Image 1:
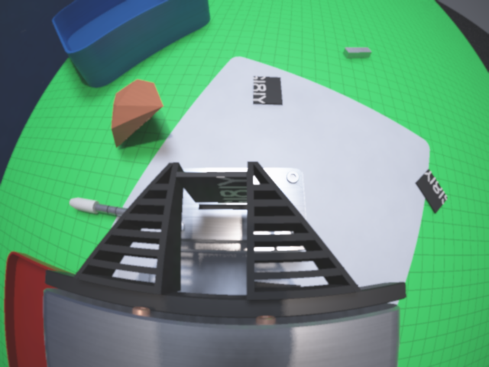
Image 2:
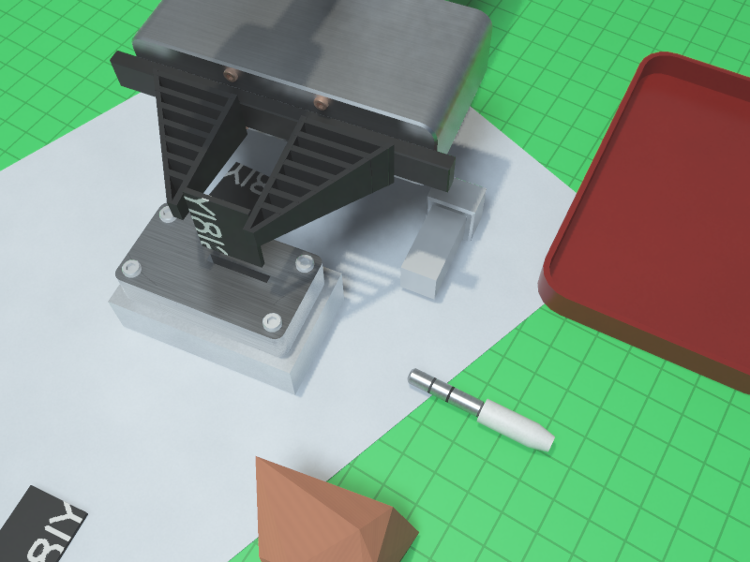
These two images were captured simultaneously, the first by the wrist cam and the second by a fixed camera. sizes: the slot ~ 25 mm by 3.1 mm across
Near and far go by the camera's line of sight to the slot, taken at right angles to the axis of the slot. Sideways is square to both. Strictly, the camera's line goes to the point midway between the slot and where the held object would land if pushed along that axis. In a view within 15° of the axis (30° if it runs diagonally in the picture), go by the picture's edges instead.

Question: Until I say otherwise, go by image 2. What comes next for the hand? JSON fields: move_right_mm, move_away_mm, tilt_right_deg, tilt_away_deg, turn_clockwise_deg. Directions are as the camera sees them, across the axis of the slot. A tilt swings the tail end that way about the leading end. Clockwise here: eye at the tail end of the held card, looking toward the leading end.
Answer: {"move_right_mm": 0.2, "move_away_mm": 0.2, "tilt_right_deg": 0, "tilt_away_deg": 0, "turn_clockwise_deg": 0}
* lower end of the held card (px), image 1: (220, 201)
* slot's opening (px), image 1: (223, 206)
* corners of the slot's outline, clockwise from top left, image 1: (198, 203), (248, 204), (248, 210), (198, 209)
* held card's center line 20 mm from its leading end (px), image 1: (215, 186)
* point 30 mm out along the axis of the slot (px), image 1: (214, 186)
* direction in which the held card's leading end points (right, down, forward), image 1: [0.00, 0.34, 0.94]
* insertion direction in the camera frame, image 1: [0.00, 0.35, 0.94]
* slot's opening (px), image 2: (238, 268)
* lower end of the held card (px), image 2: (233, 254)
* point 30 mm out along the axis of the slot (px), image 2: (223, 221)
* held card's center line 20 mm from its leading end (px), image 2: (223, 222)
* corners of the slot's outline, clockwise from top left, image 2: (210, 253), (270, 276), (266, 283), (206, 260)
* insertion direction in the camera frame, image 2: [0.01, 0.51, 0.86]
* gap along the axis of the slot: 9 mm
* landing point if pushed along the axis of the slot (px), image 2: (237, 268)
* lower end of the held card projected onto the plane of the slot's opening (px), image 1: (223, 206)
